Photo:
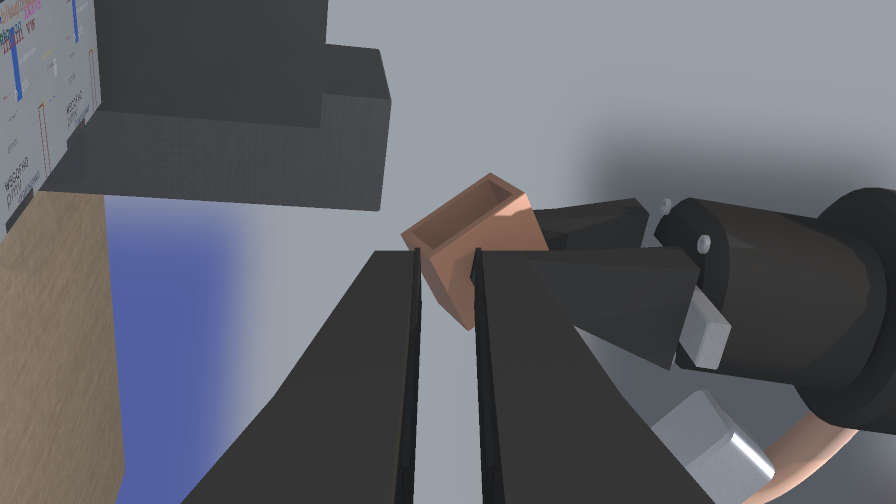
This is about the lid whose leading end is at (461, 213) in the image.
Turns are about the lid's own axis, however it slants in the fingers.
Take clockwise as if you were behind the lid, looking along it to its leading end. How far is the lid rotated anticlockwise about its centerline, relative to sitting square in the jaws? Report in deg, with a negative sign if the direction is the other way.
-22
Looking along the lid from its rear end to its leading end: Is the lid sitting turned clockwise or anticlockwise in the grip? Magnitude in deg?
Clockwise, 22°
